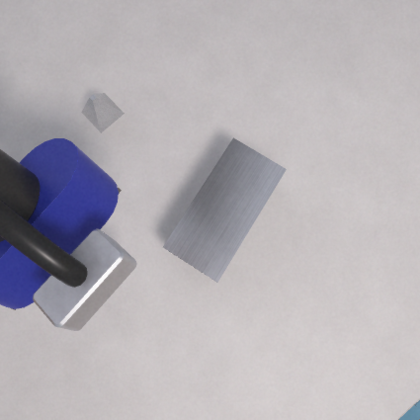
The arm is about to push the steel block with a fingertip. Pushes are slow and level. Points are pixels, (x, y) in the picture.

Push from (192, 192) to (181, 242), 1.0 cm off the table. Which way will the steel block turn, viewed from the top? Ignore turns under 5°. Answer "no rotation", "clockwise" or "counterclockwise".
counterclockwise
